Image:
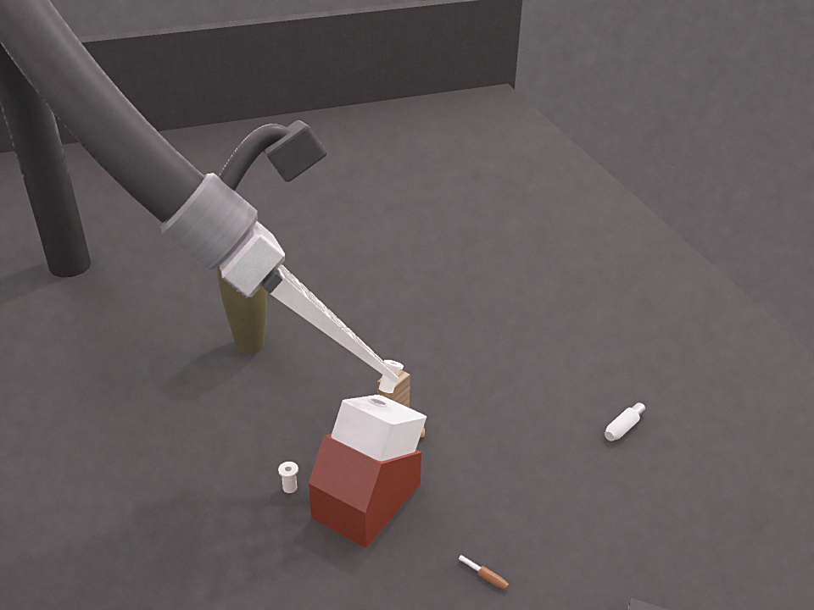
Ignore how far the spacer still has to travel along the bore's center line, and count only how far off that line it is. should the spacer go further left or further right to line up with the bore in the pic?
further left
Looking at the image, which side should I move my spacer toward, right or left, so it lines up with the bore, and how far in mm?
Left, 3 mm
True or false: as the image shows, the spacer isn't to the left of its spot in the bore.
True
